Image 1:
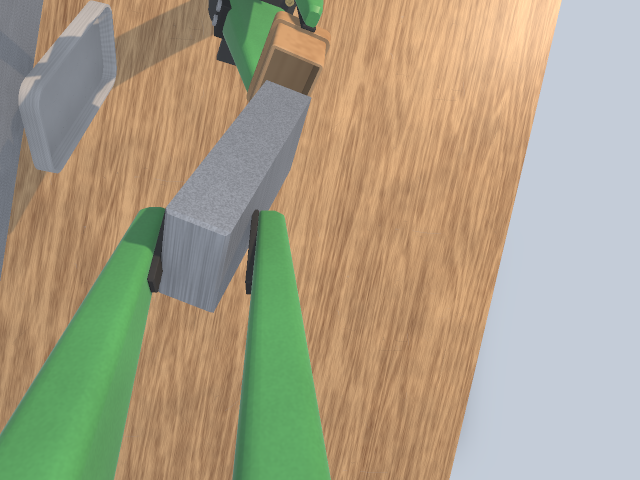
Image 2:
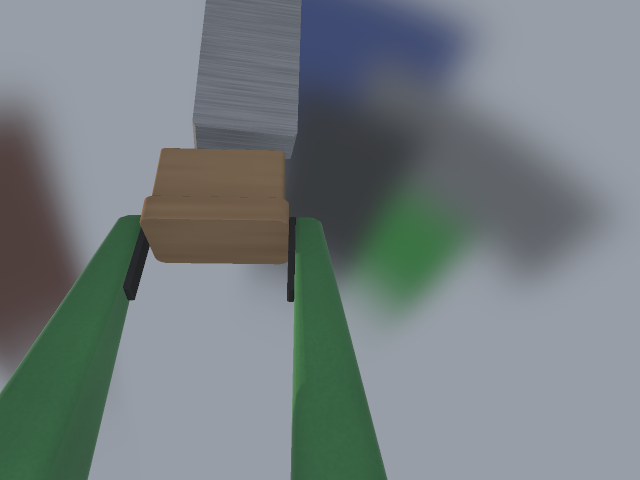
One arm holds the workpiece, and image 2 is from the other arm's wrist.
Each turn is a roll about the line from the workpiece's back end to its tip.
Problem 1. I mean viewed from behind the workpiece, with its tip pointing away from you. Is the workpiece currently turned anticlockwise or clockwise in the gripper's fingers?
Clockwise
